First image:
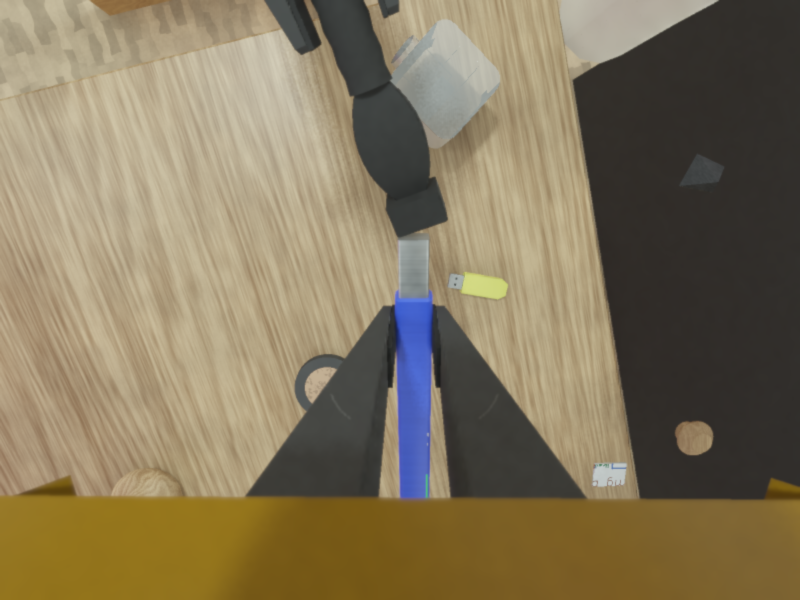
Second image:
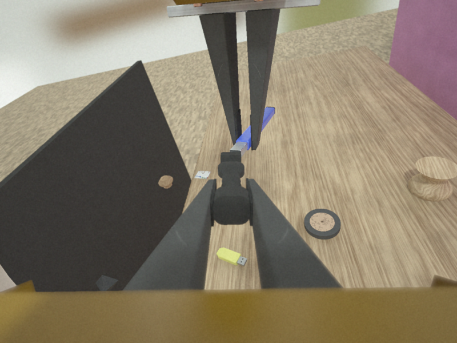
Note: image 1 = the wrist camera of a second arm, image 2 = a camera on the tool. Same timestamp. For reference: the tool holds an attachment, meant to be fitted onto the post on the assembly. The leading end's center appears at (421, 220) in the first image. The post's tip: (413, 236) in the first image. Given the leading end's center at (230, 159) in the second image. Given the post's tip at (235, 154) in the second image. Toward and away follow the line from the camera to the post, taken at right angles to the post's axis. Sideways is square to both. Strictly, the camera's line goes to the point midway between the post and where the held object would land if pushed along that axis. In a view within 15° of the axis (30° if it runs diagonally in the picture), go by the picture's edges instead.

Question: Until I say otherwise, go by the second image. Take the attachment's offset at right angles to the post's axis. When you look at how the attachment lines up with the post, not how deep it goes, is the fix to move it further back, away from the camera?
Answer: No
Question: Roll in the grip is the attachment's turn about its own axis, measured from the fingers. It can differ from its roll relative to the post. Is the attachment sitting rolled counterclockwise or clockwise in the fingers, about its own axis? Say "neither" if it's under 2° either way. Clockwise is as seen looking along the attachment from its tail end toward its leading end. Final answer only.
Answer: neither
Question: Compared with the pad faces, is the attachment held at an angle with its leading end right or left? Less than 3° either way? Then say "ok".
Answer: ok
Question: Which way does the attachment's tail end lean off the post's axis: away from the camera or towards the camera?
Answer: towards
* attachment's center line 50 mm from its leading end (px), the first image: (342, 11)
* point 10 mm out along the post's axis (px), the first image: (413, 198)
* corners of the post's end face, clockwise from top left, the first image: (397, 233), (428, 233), (429, 240), (397, 240)
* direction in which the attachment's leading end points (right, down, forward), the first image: [0.35, 0.77, 0.54]
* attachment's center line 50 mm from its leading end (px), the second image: (231, 187)
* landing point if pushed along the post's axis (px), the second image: (232, 158)
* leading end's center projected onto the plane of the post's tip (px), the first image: (421, 232)
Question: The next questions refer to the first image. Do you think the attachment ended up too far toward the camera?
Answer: No
